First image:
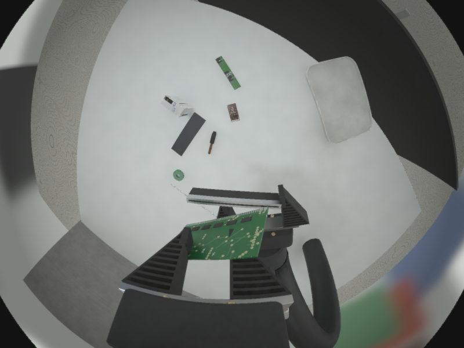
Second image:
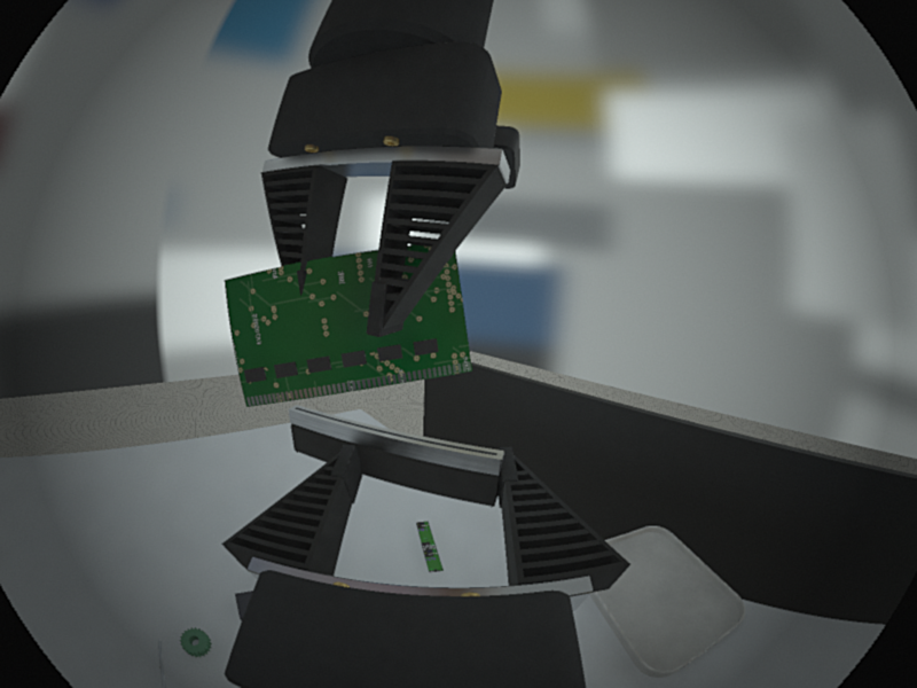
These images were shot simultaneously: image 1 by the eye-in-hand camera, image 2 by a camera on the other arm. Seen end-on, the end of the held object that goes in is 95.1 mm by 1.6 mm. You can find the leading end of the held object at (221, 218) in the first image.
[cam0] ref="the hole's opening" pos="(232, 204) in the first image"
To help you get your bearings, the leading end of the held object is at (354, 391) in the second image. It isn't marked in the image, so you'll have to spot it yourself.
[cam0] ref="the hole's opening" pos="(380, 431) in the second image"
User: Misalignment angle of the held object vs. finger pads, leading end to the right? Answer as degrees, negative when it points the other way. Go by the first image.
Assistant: 18
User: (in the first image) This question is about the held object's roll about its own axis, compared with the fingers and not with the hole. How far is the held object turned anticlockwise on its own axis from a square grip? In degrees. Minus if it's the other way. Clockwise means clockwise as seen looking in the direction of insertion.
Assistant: 28
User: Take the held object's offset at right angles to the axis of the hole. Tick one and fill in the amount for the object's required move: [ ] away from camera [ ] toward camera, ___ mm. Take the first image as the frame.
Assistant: Toward camera, 6.3 mm
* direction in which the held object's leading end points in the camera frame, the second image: [0.14, 0.98, 0.12]
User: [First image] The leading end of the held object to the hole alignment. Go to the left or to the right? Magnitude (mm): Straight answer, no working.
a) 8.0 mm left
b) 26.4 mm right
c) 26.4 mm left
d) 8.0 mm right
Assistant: d
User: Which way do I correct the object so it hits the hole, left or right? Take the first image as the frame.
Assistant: right
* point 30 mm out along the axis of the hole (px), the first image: (229, 223)
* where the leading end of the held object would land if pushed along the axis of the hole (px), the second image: (356, 431)
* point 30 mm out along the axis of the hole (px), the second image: (379, 360)
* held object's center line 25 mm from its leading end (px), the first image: (211, 235)
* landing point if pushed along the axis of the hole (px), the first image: (224, 207)
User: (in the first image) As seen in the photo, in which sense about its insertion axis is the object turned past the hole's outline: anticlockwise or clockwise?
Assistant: anticlockwise
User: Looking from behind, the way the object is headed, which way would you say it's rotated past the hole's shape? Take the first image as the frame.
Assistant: Counterclockwise.
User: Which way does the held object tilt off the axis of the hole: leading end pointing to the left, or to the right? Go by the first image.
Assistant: right
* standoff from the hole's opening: 17.7 mm
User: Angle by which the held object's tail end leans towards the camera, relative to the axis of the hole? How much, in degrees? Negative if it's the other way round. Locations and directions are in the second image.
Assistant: -7
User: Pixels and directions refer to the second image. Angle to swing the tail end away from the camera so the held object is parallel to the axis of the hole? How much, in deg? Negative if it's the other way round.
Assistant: -7
